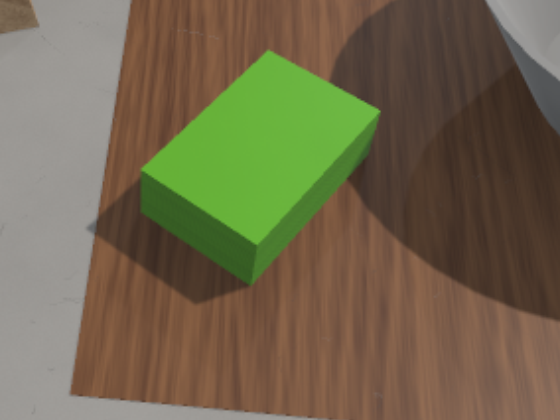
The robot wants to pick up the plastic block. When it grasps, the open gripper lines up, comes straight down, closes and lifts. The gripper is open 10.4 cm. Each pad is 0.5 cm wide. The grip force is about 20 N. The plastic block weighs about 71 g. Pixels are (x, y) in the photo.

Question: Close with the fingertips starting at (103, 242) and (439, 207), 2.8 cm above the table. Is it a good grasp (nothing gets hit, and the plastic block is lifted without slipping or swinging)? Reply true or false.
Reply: false
